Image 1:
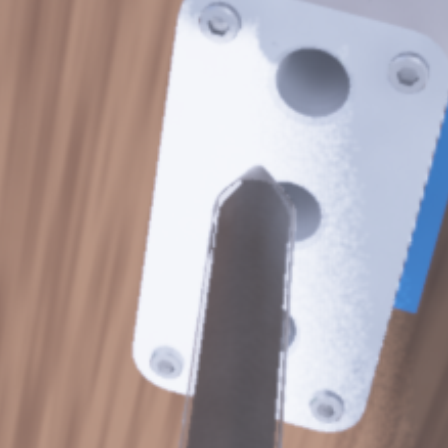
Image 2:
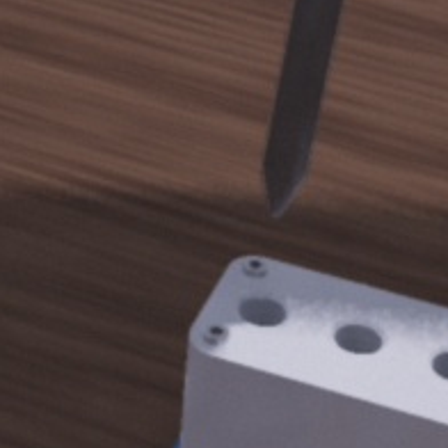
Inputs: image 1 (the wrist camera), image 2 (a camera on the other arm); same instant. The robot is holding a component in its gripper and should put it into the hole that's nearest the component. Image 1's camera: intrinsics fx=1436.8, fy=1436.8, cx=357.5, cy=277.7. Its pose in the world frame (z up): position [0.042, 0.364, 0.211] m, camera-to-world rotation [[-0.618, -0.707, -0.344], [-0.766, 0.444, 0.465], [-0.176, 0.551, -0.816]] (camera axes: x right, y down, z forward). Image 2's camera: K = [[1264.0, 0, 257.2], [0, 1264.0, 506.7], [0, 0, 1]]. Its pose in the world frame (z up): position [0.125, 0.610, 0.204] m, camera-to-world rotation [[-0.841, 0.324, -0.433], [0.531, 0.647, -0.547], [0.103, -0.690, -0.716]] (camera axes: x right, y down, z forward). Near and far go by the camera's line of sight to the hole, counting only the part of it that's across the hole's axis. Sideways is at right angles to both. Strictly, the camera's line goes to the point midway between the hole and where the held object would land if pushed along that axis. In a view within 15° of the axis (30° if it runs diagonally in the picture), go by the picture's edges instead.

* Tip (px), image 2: (274, 215)
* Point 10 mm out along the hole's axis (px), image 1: (294, 121)
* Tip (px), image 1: (258, 172)

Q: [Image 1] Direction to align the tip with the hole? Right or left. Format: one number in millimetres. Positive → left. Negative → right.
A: -1

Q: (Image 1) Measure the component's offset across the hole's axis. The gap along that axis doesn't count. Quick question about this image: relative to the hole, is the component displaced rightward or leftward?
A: It's displaced leftward.
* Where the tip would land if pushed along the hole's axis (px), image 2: (261, 313)

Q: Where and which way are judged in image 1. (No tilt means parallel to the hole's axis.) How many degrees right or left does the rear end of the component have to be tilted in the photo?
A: 11° left.

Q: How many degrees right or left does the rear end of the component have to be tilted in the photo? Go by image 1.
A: 11° left.
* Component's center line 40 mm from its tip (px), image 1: (234, 408)
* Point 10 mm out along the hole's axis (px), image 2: (268, 268)
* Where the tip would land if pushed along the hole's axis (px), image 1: (300, 84)
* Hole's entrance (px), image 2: (263, 309)
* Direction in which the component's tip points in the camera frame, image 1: [0.00, -0.61, 0.79]
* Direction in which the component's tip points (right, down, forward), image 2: [-0.18, 0.79, 0.58]
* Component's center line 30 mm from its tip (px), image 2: (307, 57)
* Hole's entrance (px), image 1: (311, 86)
